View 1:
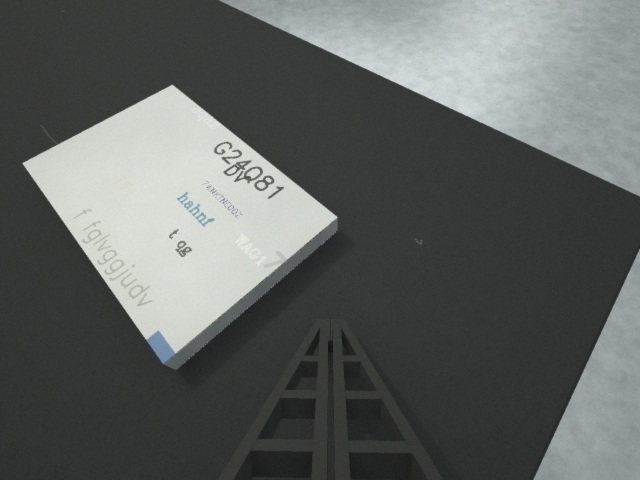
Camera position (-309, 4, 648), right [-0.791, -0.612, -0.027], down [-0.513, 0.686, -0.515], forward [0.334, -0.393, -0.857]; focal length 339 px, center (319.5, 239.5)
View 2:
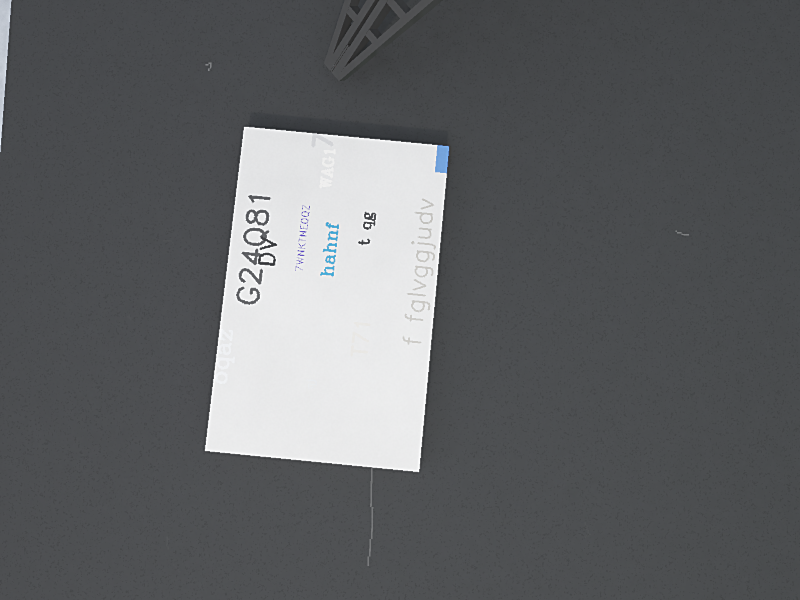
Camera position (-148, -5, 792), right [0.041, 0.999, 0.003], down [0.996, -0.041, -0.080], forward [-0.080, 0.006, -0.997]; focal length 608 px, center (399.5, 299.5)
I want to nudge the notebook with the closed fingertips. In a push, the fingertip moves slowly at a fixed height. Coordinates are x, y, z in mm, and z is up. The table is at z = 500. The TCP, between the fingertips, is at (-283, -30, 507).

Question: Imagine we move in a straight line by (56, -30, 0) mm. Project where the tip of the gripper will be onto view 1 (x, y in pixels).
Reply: (278, 214)

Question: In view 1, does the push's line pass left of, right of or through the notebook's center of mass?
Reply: Right of it

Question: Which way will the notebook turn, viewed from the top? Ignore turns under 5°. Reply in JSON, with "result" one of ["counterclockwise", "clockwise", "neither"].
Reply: {"result": "counterclockwise"}
